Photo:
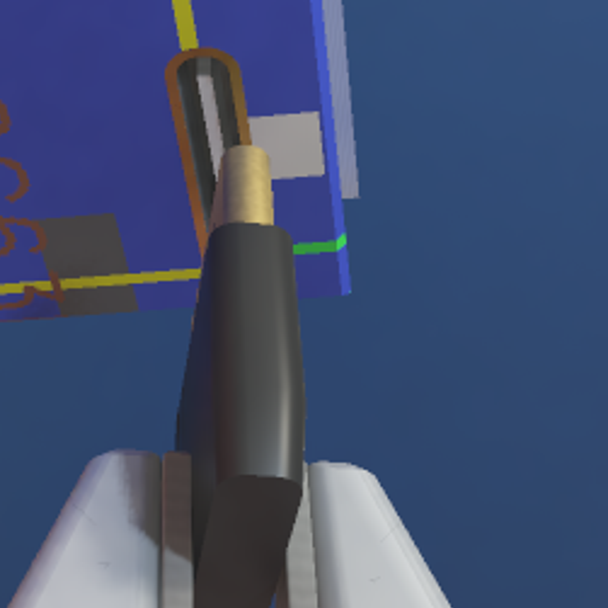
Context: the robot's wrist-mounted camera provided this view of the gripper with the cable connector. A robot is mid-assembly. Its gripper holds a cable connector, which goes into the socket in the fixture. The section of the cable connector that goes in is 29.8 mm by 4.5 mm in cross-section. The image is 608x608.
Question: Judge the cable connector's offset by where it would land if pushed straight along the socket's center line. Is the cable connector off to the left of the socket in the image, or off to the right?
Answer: It's off to the right.

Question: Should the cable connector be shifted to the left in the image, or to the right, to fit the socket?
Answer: It should be shifted to the left.

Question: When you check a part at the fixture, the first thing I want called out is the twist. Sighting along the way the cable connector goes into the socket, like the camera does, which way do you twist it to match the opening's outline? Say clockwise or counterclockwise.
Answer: counterclockwise

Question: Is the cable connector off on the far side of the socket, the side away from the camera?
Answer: Yes
